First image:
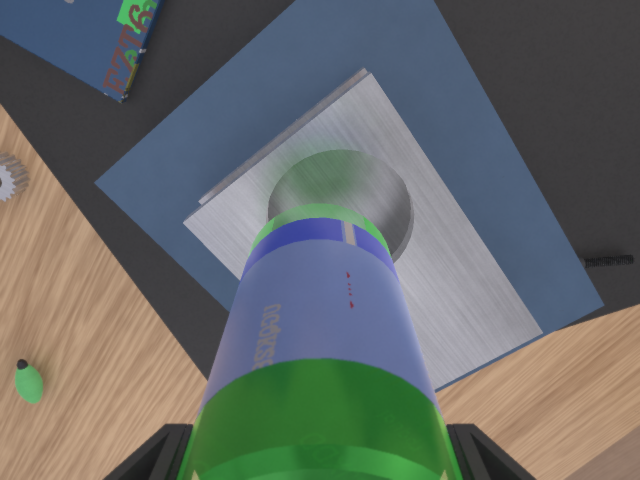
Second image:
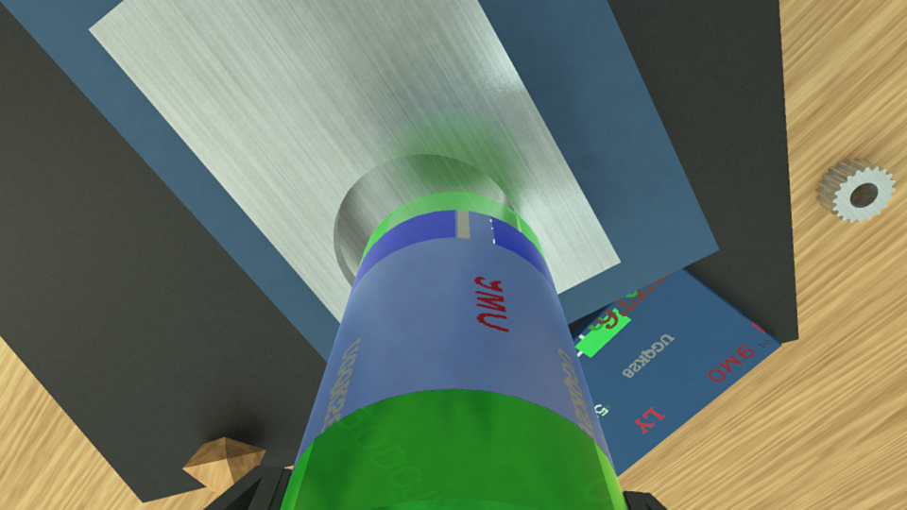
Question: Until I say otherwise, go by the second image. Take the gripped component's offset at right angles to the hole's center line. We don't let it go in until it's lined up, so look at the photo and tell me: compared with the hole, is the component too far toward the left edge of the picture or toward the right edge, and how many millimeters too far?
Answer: Toward the right edge, 8.0 mm

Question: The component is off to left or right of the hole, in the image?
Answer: Right

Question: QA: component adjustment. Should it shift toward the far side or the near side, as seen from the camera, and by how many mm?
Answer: Far side, 4.5 mm

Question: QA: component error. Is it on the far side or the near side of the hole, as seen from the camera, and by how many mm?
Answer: Near side, 4.5 mm

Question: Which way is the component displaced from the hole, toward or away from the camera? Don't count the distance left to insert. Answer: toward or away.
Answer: toward
